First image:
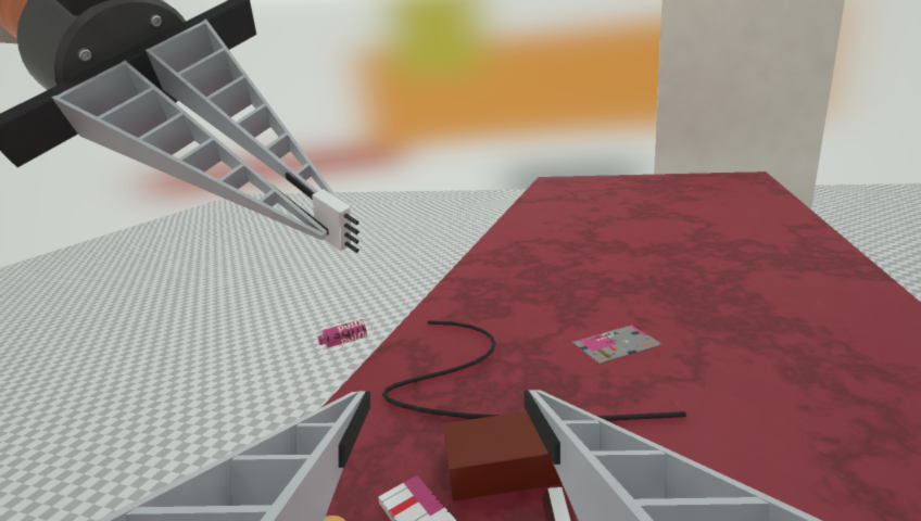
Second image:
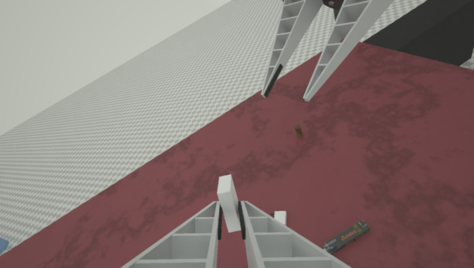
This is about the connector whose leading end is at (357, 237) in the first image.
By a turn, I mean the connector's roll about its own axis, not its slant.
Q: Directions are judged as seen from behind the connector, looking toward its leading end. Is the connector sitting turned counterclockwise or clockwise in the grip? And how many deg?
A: 15° counterclockwise
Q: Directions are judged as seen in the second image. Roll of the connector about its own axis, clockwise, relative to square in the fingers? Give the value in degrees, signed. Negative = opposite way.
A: -15
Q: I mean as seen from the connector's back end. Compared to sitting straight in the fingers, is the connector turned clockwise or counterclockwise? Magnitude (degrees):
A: 15° counterclockwise
